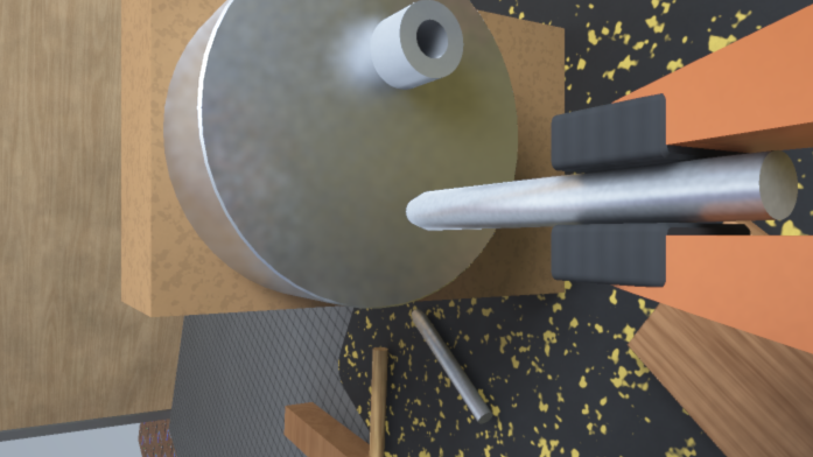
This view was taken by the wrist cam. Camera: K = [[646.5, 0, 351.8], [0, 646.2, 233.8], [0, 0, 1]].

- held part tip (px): [416, 211]
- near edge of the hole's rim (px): [417, 42]
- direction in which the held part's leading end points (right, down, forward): [-0.48, 0.01, 0.88]
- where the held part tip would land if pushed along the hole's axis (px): [358, 215]
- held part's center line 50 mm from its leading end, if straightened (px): [665, 198]

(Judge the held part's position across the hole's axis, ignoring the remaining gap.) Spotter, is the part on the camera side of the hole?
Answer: Yes

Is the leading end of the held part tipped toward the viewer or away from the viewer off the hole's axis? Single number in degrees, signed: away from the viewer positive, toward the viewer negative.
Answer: 0
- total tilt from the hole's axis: 1 degree
